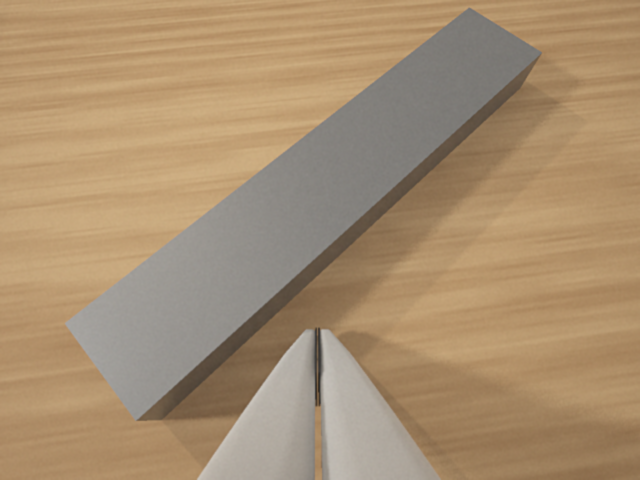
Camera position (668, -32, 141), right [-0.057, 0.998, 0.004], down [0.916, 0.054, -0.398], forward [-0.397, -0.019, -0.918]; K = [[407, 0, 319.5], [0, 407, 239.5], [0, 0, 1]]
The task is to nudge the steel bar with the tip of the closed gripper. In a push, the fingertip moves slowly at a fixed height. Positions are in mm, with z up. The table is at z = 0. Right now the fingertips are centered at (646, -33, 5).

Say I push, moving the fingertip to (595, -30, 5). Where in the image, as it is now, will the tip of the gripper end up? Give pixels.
(335, 206)

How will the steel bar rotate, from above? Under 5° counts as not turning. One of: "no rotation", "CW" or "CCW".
CW

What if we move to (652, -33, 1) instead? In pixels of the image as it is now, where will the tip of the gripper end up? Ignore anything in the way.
(316, 361)
